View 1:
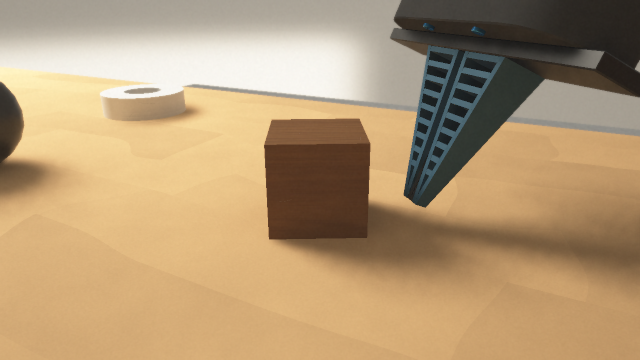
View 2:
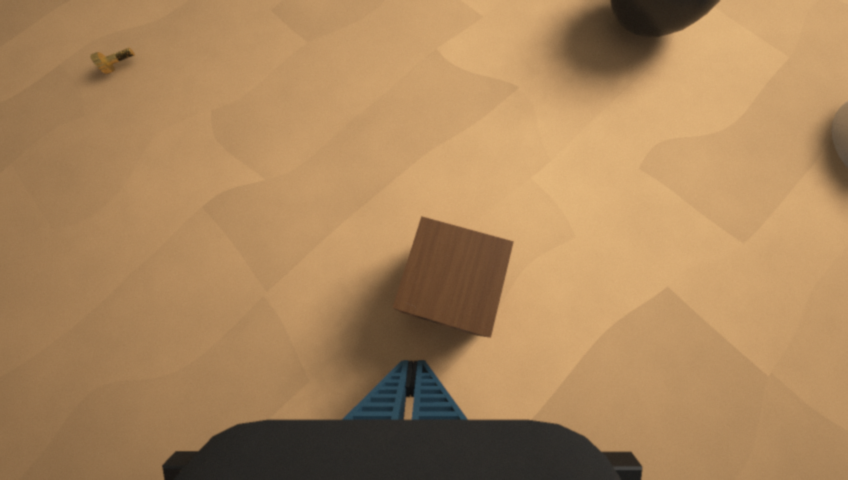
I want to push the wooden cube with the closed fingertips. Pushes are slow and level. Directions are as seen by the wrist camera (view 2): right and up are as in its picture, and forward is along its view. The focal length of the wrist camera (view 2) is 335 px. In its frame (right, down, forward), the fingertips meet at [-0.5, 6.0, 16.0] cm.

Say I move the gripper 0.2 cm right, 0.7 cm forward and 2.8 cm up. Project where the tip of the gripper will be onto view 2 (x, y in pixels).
[417, 304]

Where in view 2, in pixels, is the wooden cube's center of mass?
[451, 280]

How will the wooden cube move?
It slides, and turns clockwise by about 10° (seen from above).
